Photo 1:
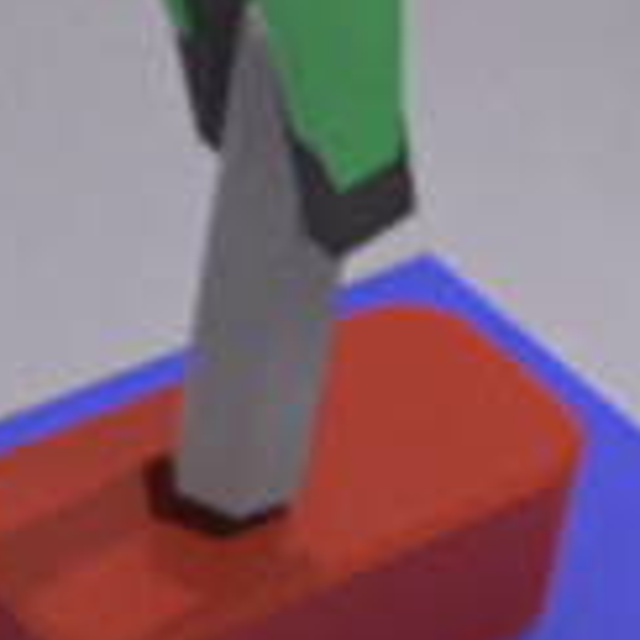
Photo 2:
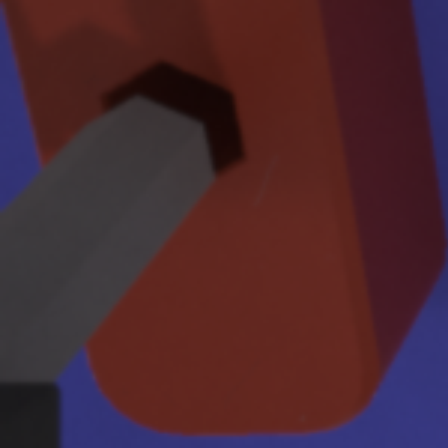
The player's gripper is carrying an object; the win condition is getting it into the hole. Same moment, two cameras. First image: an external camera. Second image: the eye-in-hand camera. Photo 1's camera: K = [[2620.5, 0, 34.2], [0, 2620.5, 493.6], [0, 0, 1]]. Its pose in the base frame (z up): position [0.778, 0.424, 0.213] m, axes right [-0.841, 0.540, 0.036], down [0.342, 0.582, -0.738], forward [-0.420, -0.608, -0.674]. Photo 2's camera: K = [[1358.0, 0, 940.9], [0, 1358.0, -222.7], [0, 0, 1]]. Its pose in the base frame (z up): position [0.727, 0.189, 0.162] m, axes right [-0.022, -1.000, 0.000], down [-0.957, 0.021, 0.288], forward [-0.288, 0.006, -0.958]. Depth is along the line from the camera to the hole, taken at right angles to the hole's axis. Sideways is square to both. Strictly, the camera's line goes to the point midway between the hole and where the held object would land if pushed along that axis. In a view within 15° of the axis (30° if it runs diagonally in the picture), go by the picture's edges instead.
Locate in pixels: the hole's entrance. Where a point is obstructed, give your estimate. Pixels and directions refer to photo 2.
(174, 127)

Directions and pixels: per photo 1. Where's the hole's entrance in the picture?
(213, 487)

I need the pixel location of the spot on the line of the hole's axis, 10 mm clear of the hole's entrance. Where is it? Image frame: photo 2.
(119, 181)

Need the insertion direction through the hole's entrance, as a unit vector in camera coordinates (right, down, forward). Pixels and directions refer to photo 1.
[-0.04, 0.74, 0.67]

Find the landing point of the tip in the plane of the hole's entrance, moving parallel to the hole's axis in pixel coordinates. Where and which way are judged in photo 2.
(164, 138)

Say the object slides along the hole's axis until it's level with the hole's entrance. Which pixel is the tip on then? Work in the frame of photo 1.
(231, 490)

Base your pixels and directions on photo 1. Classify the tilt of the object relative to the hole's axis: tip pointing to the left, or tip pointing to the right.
Left

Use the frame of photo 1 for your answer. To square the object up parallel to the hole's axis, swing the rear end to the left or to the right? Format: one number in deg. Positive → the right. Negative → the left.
-3

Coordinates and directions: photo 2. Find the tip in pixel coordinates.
(154, 149)

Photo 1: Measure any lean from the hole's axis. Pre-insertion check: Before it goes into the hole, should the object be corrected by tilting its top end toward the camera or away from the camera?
Its top end should be tilted 3° toward the camera.

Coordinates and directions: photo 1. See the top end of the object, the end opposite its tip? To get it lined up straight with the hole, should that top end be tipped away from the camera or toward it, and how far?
Toward the camera, 3 degrees.

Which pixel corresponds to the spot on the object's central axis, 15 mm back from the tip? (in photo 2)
(68, 245)

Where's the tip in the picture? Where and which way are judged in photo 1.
(232, 475)

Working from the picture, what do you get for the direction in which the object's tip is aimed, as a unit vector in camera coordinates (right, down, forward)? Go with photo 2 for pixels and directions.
[0.00, -0.35, 0.94]

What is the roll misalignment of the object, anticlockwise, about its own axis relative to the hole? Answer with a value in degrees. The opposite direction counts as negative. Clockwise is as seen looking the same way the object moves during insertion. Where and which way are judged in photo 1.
-1
